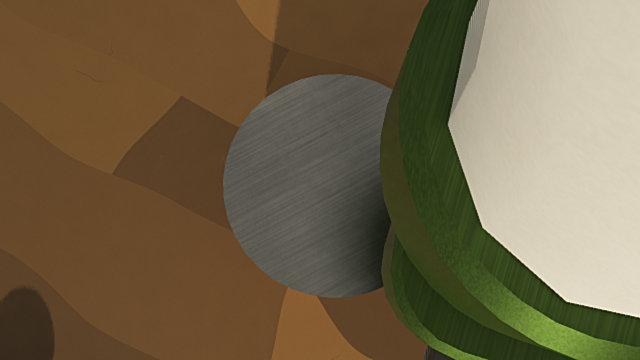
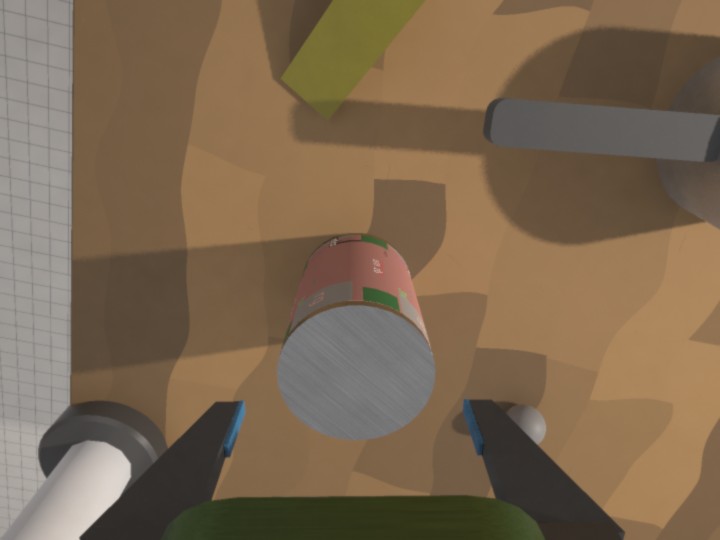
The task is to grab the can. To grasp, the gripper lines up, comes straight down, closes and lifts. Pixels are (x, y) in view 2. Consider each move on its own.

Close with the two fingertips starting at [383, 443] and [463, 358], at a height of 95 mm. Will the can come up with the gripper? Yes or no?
No

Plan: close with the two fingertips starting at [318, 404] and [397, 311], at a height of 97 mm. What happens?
A finger hits the can on the way in.

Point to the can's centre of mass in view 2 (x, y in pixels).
[356, 322]
